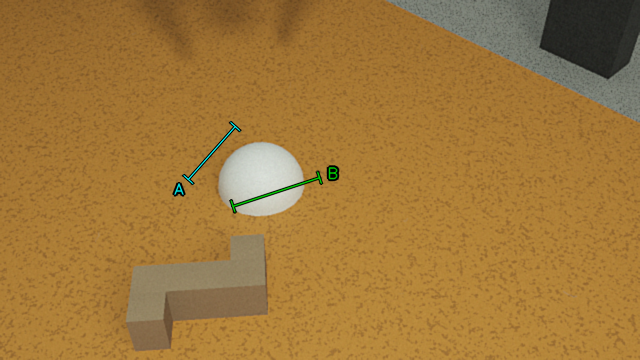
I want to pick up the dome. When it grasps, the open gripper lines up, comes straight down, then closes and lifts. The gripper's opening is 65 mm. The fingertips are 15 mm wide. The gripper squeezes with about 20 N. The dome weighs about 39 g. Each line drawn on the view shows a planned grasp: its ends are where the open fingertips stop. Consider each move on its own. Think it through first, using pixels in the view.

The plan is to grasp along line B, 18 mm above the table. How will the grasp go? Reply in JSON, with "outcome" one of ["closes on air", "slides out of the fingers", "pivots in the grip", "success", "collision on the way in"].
Open fingertips: (233, 206) and (319, 177)
Way in: clear.
The fingers overlap it by 6 mm from their tips.
They meet a corner or a slope.
That's too steep for friction to hold.
Answer: {"outcome": "slides out of the fingers"}

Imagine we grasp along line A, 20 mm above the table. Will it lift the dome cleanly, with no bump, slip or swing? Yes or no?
Open fingertips: (188, 179) and (235, 126)
Way in: clear.
Between the pads: nothing. They close 6 mm to the side of it.
Answer: No
